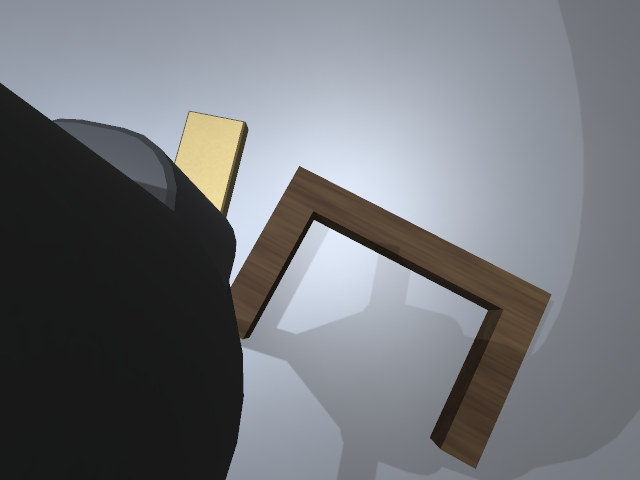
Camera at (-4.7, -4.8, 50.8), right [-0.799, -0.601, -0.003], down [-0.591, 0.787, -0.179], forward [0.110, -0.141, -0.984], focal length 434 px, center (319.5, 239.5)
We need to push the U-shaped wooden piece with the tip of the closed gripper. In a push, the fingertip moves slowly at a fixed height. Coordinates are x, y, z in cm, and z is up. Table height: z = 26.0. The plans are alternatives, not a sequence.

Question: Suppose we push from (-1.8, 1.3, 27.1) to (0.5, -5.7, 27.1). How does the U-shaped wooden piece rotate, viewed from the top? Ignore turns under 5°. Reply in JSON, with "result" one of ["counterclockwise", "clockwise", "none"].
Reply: {"result": "clockwise"}

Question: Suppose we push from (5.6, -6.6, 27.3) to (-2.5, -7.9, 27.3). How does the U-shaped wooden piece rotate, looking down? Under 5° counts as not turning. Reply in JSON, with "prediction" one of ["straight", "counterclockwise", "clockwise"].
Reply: {"prediction": "straight"}

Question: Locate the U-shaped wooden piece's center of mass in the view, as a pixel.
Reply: (390, 285)

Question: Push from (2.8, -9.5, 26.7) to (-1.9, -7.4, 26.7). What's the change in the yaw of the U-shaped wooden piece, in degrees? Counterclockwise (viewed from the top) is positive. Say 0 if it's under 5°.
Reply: 10

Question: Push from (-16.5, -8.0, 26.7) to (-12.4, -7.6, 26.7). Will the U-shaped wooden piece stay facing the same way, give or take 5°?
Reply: Yes

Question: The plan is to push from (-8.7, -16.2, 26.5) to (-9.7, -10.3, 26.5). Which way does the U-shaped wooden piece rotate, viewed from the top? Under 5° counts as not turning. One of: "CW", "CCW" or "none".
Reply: CW
